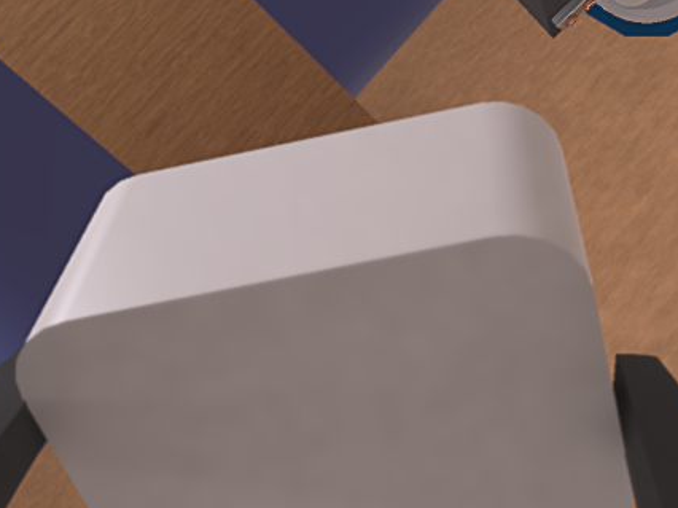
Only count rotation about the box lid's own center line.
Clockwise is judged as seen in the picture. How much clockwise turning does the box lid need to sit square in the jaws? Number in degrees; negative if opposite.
+14
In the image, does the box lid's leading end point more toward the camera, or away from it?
away
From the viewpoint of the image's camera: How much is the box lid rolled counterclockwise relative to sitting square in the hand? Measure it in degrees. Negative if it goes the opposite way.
+14
